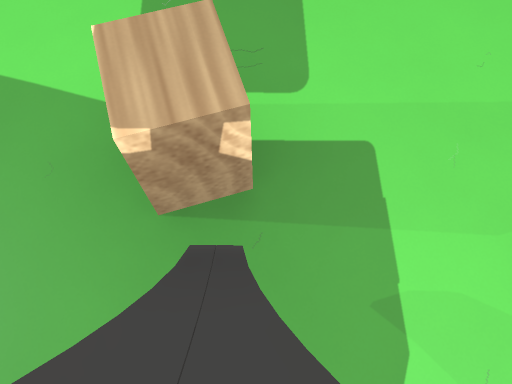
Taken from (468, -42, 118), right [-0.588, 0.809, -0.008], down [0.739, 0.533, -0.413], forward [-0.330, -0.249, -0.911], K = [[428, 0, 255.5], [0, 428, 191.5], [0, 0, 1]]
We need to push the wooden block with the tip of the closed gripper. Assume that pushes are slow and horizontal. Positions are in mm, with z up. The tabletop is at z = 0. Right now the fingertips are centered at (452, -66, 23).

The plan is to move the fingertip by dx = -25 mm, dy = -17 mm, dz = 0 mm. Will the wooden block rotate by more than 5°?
Yes

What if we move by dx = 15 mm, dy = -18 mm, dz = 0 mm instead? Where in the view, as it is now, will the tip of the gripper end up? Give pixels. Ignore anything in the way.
(115, 263)

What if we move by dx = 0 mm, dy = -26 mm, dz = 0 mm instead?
(132, 193)

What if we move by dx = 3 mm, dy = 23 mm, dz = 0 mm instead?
(294, 327)

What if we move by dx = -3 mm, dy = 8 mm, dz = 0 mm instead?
(252, 265)

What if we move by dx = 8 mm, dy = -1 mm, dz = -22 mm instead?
(201, 299)
